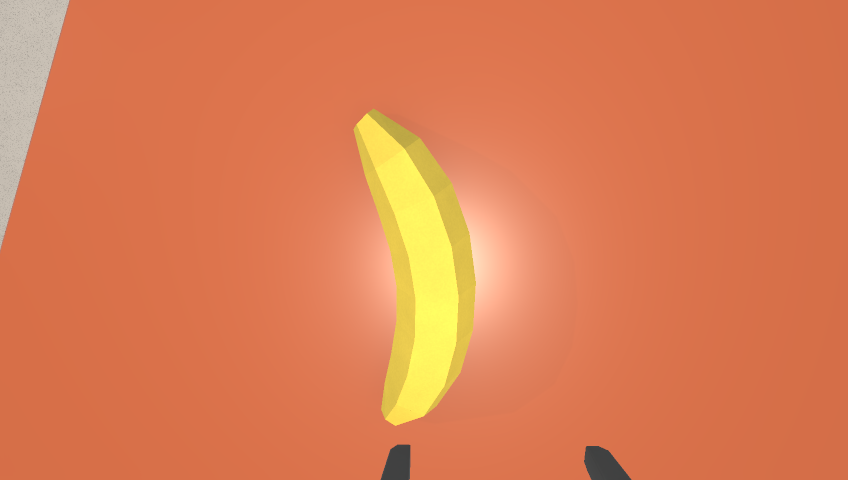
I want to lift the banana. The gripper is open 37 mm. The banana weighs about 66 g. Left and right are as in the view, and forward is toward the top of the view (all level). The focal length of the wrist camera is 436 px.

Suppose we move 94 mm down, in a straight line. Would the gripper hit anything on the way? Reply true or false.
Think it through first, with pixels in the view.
Path of the gripper's tip: [497, 453] to [461, 291]
Height above the table: 101 mm to 7 mm
After 73 mm, a finger hits the banana at [416, 306].
Answer: true

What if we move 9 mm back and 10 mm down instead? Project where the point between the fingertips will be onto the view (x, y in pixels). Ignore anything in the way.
[489, 454]

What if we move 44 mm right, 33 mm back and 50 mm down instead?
[598, 429]
